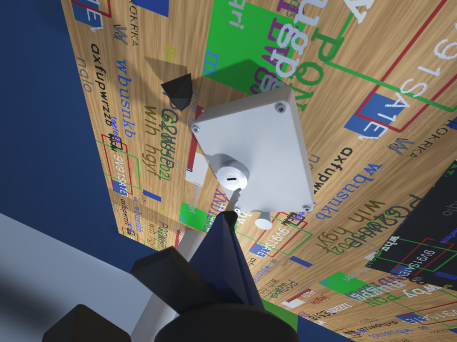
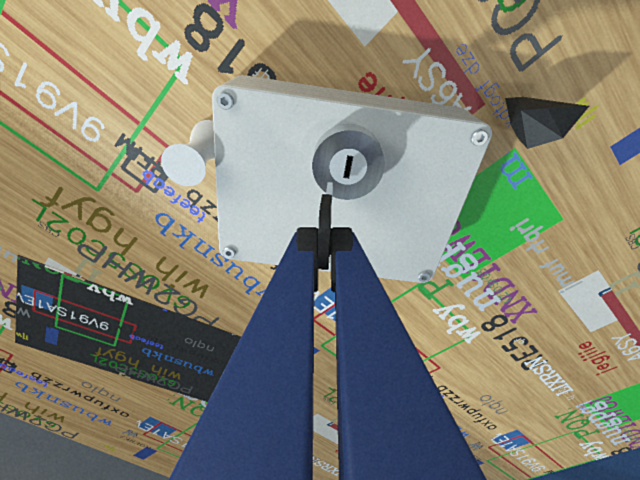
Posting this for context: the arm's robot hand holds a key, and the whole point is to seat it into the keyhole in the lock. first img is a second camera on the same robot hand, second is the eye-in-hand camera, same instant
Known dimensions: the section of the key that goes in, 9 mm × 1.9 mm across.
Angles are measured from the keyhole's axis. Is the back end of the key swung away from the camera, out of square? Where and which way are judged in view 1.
Yes
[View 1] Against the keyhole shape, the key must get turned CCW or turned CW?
CW
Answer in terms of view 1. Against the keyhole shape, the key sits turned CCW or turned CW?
CCW
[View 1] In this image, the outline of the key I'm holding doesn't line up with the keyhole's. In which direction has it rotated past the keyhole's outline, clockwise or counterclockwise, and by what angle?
Counterclockwise, 7.4°.
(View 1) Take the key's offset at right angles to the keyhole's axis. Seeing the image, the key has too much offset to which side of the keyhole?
The right
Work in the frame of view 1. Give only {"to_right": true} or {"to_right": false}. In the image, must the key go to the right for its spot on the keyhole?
{"to_right": false}
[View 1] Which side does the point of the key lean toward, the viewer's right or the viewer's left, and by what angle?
The viewer's right, 2.3°
